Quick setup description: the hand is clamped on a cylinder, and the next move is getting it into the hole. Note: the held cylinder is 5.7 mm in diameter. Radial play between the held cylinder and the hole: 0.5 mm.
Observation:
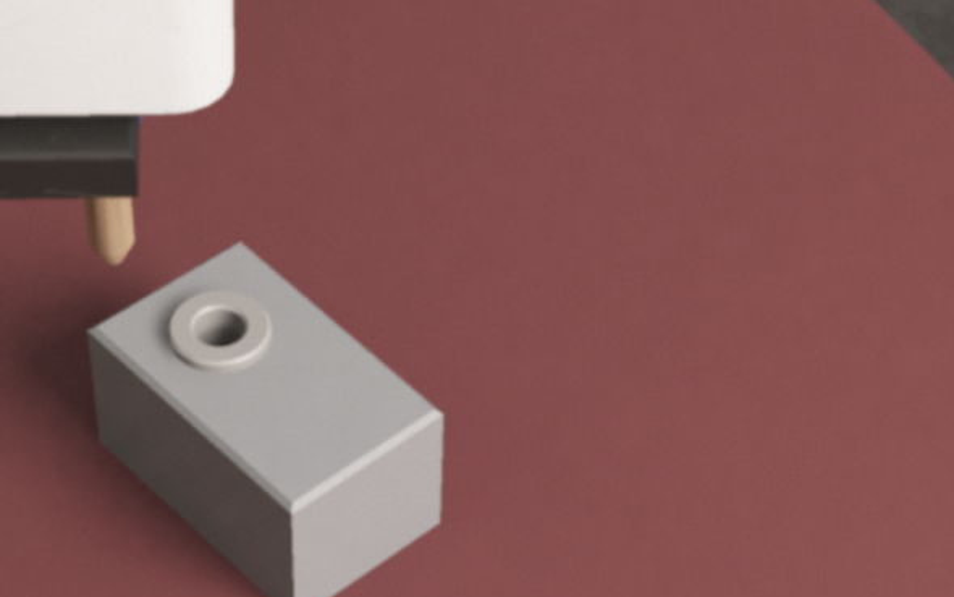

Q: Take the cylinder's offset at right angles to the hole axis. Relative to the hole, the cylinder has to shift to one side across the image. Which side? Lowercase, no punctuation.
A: right
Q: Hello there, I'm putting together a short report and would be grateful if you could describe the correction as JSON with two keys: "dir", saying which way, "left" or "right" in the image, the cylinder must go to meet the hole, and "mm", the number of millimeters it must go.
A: {"dir": "right", "mm": 12.6}
